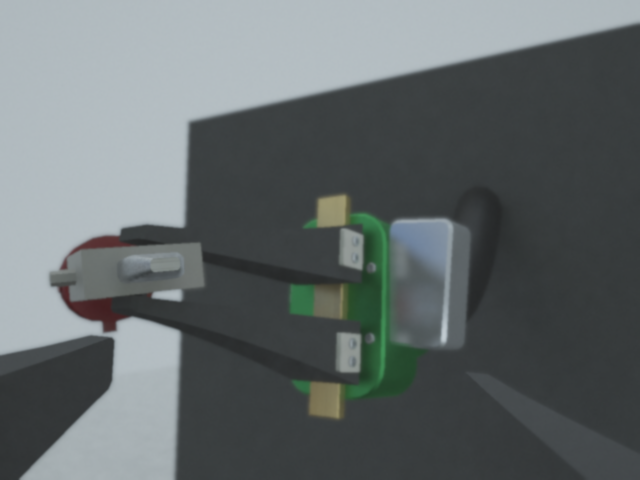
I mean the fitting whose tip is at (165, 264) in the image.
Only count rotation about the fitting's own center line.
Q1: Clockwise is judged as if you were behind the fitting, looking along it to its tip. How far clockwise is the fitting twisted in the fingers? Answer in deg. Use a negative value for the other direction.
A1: 11
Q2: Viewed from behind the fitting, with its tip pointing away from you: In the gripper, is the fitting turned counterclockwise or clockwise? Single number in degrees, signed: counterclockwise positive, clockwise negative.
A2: -11
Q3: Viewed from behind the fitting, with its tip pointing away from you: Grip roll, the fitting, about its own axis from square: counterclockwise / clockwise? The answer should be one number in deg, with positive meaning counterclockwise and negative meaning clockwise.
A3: -11
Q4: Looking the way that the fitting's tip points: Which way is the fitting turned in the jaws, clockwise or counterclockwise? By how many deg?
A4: 11° clockwise
